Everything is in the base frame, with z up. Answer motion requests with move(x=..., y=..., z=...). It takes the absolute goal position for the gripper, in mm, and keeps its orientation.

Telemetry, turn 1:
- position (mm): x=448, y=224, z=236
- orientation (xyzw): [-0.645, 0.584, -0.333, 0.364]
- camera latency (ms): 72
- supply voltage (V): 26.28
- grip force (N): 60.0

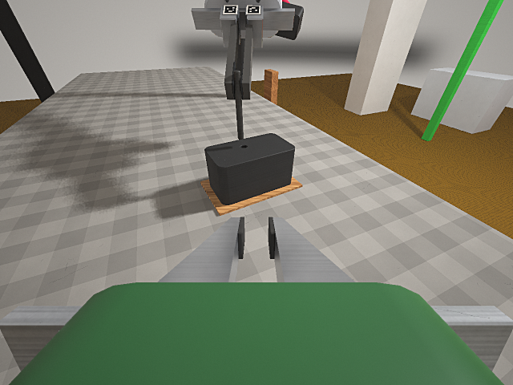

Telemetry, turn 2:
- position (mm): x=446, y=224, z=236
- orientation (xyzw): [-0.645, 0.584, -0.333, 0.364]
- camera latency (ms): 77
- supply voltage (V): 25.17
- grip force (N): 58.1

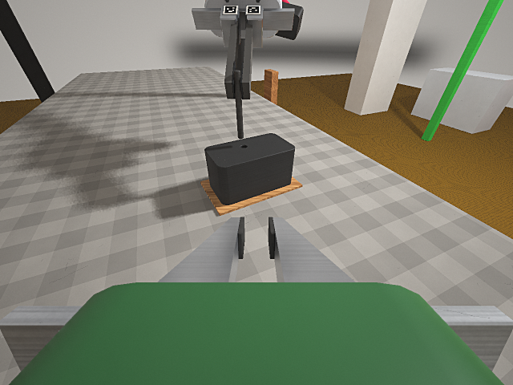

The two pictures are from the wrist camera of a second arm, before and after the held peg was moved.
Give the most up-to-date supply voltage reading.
25.17 V
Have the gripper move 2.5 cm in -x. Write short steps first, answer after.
Now at x=446, y=224, z=236
Move by x=-25, y=0, z=0
x: 446 - 25 = 421
y: 224 + 0 = 224
z: 236 + 0 = 236
Answer: move(x=421, y=224, z=236)
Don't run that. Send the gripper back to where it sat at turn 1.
move(x=448, y=224, z=236)
